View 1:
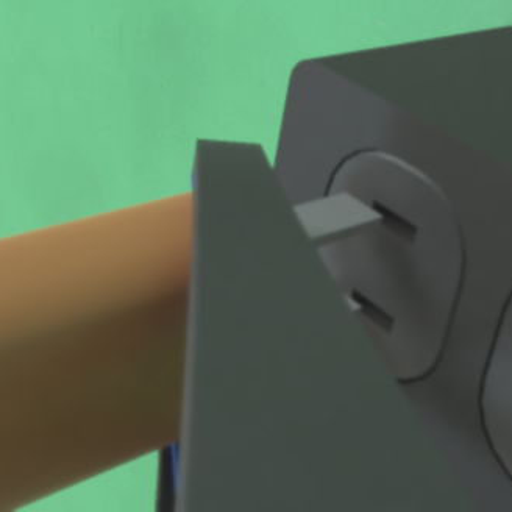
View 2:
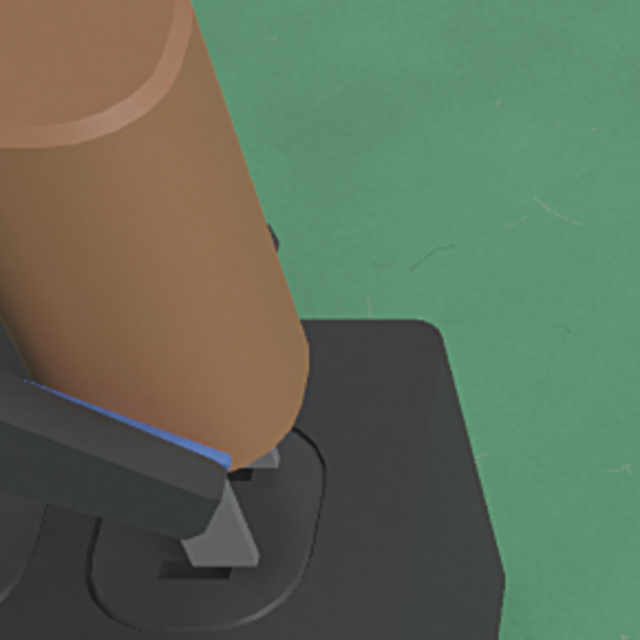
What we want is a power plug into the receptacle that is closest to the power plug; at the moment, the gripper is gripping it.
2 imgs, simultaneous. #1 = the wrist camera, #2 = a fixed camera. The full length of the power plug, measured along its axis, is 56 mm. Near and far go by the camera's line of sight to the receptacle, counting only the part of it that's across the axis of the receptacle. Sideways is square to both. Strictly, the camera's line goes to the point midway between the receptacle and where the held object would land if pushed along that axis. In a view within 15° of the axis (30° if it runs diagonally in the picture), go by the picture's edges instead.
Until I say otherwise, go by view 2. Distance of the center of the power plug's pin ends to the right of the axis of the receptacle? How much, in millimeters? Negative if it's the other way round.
3.1

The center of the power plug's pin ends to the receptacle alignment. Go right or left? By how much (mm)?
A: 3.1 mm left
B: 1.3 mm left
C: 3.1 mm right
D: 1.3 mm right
A

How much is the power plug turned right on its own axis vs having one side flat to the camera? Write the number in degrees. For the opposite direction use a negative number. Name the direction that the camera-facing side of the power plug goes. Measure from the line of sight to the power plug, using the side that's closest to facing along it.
-27

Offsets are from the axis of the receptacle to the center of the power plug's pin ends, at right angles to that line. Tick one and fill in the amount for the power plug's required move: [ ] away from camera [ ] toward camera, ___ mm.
Away from camera, 1.7 mm

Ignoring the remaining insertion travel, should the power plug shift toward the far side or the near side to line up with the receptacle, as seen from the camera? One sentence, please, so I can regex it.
It should shift toward the far side.

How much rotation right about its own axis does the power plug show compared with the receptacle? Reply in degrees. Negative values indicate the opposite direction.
0

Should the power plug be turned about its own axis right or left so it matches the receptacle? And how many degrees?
0 degrees

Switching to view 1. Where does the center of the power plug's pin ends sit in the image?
[354, 254]

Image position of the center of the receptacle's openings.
[382, 267]

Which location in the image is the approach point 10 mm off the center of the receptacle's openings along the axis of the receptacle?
[321, 288]

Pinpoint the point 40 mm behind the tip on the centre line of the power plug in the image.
[67, 349]

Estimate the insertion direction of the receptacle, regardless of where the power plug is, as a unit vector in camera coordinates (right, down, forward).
[0.78, -0.17, 0.61]

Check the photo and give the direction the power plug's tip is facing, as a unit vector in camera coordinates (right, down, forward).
[0.78, -0.17, 0.61]

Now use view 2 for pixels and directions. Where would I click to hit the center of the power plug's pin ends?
[238, 513]

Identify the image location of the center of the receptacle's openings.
[206, 520]

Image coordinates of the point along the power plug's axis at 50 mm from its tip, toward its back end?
[65, 103]

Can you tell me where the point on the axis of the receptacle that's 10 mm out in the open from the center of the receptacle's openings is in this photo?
[177, 453]

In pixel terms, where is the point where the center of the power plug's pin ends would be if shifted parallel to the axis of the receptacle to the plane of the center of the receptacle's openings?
[241, 521]

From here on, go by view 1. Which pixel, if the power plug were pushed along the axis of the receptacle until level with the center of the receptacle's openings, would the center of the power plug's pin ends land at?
[361, 252]
